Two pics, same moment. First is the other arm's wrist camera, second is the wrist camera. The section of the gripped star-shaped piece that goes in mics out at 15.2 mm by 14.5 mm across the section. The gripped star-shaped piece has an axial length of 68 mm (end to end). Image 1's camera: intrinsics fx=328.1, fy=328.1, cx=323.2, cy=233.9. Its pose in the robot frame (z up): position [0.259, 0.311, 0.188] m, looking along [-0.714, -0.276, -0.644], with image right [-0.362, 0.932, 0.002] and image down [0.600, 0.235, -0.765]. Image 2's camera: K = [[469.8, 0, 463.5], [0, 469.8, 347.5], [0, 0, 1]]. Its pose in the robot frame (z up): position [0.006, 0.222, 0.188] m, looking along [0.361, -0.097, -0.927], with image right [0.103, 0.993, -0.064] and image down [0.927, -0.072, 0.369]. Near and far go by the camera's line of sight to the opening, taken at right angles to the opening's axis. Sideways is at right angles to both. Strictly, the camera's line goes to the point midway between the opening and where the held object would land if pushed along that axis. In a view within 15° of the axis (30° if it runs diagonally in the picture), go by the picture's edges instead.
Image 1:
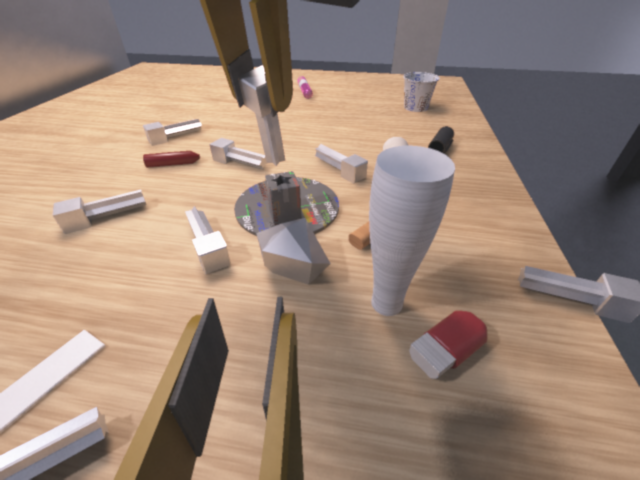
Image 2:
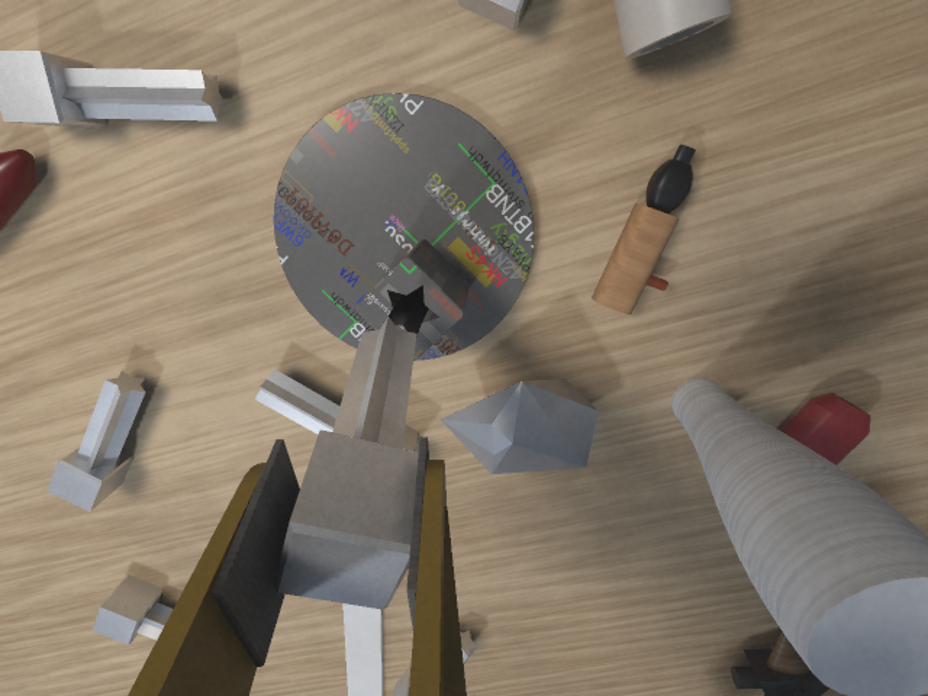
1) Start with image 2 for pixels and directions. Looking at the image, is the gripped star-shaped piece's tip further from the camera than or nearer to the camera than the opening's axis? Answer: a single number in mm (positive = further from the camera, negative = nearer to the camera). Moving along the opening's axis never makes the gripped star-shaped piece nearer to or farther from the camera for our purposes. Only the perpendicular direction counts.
3.3
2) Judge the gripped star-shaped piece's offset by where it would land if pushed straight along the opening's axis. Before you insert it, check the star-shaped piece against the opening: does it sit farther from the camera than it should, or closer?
Farther
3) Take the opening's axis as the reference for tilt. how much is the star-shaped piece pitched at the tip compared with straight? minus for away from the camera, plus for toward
+9°
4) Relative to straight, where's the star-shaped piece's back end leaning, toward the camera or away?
It's leaning away from the camera.
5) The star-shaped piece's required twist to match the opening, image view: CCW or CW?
CW
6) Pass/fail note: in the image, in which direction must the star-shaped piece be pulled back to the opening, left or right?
Right
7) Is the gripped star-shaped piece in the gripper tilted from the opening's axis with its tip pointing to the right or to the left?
Left
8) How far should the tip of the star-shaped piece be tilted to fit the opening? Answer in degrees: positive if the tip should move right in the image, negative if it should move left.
+11°
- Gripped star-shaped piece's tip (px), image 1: [276, 159]
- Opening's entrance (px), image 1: [282, 180]
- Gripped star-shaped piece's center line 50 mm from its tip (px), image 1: [264, 102]
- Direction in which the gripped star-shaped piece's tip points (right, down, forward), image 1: [0.04, 0.59, 0.81]
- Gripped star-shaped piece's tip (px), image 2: [390, 340]
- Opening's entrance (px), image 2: [409, 311]
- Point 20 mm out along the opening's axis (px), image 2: [397, 332]
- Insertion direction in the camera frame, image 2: [0.06, -0.37, 0.93]
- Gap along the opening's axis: 19.5 mm
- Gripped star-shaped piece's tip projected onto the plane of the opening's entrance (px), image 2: [402, 318]
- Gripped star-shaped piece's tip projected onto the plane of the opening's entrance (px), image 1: [278, 180]
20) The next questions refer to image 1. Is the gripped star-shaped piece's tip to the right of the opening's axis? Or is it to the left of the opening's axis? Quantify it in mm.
Left, 3.3 mm
